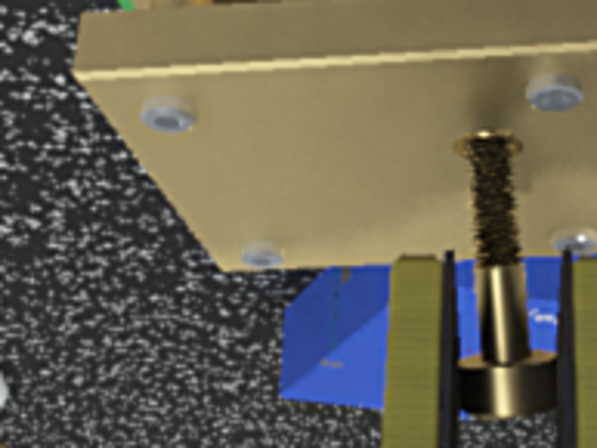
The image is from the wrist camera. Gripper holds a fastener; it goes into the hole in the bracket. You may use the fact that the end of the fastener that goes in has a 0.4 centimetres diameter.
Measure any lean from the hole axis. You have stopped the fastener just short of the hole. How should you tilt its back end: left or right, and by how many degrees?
Left, 4°
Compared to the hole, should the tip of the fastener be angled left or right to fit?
Right.
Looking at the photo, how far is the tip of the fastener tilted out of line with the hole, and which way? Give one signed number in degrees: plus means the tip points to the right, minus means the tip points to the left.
-4°
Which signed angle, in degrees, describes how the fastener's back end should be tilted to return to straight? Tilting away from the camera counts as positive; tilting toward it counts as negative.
-27°
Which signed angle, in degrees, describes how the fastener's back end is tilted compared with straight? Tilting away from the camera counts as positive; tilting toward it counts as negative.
+27°
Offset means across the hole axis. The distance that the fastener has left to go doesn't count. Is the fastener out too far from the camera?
No
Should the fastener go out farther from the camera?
Yes
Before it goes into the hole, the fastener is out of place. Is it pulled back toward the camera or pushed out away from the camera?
Pulled back
